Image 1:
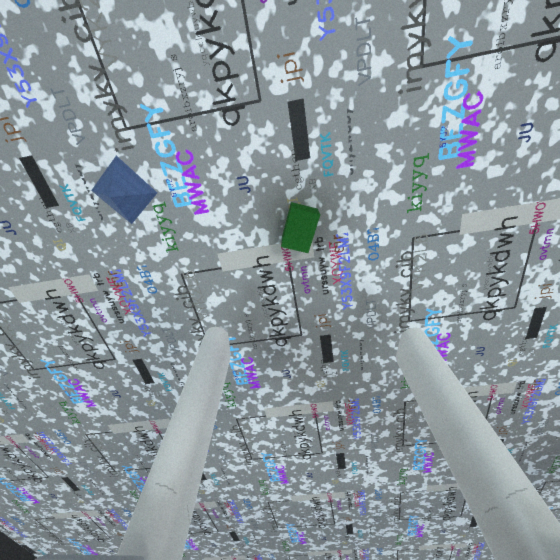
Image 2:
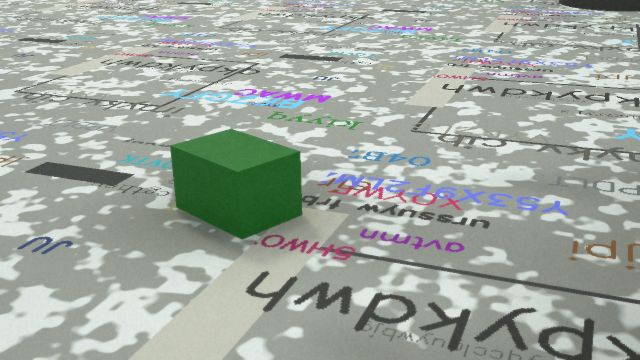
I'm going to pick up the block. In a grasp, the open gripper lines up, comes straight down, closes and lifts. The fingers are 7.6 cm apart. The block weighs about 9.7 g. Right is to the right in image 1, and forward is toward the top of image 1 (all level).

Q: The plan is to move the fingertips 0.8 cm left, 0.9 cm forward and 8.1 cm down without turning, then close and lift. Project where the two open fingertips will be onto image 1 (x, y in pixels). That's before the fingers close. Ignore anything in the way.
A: (238, 256) and (346, 256)

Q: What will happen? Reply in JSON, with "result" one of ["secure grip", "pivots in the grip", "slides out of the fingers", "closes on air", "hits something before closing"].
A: {"result": "closes on air"}

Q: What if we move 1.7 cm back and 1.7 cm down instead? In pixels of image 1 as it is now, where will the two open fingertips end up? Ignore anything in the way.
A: (238, 347) and (379, 348)

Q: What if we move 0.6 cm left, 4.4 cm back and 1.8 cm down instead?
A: (231, 381) and (361, 382)

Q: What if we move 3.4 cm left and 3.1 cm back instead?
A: (168, 390) and (317, 392)

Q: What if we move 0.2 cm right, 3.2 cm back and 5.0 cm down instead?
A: (250, 331) and (364, 332)

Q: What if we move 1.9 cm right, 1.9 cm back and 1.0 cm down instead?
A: (273, 360) and (420, 361)

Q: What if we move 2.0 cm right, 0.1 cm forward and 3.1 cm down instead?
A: (275, 305) and (413, 306)

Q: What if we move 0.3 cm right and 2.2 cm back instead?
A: (239, 378) and (394, 379)

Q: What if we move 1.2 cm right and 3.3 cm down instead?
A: (262, 304) and (398, 305)
